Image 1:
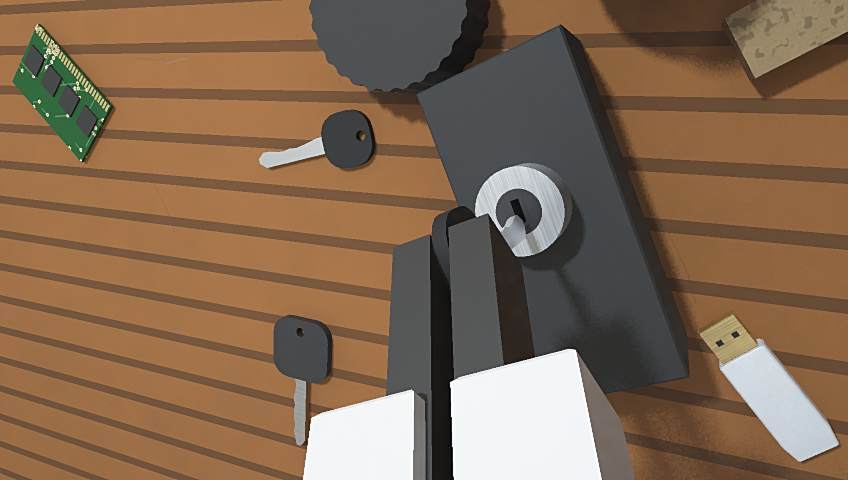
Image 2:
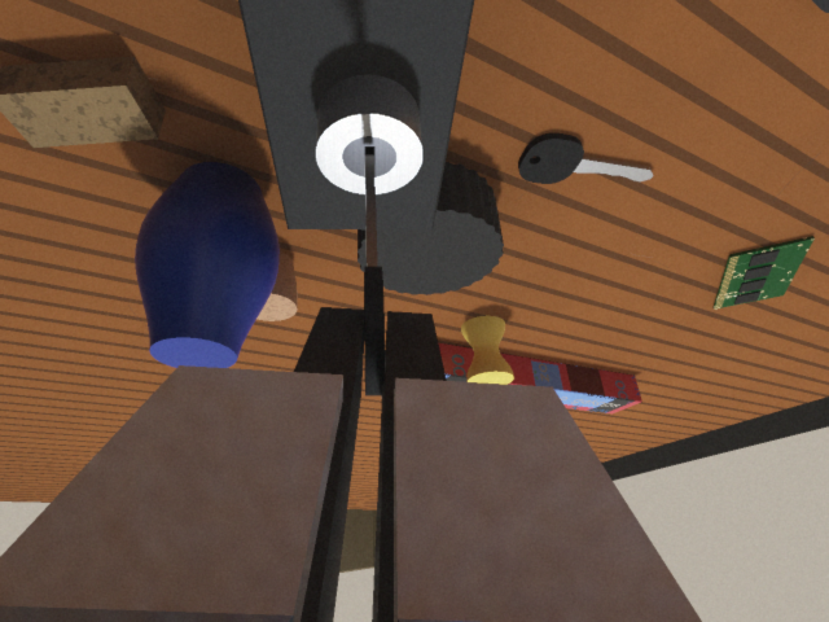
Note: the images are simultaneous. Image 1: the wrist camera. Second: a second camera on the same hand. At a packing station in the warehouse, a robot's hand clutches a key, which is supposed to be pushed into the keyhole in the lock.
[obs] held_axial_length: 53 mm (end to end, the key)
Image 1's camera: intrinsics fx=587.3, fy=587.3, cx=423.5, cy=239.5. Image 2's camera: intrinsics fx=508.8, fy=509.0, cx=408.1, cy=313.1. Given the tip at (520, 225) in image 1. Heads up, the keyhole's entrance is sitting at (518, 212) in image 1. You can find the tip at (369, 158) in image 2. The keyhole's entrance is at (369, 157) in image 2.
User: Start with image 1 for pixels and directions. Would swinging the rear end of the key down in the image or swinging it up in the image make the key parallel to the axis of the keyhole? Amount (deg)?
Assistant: Up, 0.3°
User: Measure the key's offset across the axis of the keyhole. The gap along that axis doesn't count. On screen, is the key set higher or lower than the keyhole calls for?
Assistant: lower
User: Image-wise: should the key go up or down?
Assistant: Up
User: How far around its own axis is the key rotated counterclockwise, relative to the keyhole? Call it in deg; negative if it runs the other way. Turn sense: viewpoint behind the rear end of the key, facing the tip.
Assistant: -0.6
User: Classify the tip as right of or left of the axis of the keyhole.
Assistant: Right
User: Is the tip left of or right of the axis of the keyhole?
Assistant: Right
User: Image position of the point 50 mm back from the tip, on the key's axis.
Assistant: (455, 270)
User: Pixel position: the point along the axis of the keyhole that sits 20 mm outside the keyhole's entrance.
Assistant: (498, 223)
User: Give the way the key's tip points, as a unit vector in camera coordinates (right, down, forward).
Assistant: [0.39, -0.19, 0.90]
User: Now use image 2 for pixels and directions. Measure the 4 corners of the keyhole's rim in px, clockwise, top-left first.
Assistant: (364, 146), (375, 146), (374, 169), (364, 169)
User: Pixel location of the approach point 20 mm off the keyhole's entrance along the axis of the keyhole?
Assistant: (371, 227)
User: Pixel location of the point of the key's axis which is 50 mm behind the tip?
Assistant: (374, 369)
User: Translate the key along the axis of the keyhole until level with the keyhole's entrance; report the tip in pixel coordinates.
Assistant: (369, 147)
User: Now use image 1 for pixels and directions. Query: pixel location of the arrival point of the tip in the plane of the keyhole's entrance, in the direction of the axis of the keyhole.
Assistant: (523, 223)
